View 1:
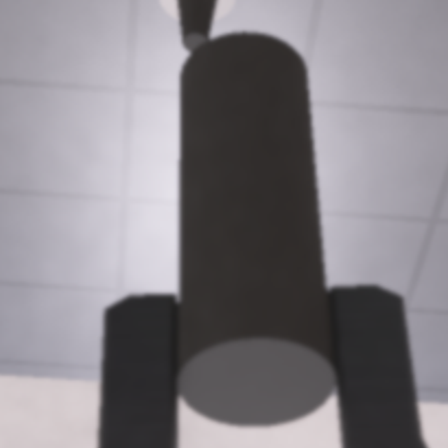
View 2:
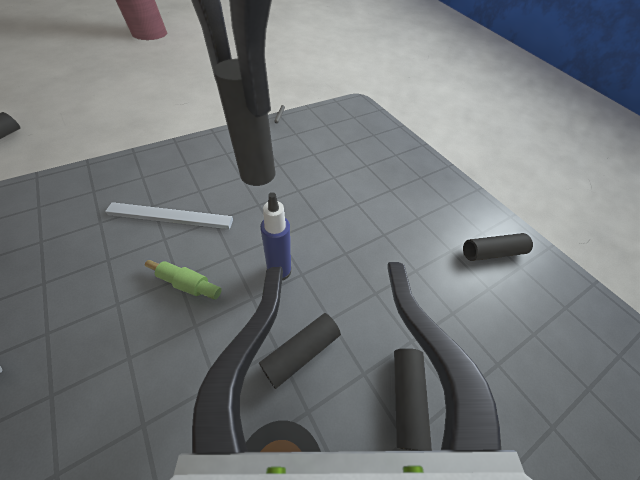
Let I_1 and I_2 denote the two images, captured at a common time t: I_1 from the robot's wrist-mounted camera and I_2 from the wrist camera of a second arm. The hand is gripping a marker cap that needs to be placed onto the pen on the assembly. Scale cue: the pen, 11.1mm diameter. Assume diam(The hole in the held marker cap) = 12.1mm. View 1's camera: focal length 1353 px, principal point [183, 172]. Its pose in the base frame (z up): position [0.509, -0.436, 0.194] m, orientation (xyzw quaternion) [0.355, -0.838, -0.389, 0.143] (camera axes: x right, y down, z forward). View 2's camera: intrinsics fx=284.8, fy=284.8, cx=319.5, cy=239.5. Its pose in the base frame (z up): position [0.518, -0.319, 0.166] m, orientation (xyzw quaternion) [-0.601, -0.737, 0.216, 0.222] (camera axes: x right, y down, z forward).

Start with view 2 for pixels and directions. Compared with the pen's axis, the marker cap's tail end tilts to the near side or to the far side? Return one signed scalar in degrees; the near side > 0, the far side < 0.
-1
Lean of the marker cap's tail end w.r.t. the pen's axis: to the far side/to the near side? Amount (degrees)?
far side, 1 degree
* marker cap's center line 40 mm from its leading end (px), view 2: [240, 79]
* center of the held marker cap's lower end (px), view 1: [243, 78]
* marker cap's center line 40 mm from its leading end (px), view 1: [255, 356]
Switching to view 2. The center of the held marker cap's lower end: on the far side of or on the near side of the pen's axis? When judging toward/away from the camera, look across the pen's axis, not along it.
far side
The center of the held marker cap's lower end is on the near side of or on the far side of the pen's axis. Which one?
far side
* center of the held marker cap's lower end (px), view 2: [258, 174]
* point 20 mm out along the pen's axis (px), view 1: [190, 163]
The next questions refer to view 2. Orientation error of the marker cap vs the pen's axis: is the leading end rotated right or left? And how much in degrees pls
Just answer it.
right, 2 degrees
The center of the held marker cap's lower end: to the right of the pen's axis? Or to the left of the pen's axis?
left
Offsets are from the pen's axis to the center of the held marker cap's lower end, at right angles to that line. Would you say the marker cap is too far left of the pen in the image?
Yes
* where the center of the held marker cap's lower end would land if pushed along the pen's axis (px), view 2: [260, 189]
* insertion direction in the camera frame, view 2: [-0.07, 0.59, 0.81]
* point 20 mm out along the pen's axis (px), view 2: [268, 159]
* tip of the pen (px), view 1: [195, 43]
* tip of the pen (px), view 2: [272, 194]
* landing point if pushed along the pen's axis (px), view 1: [244, 26]
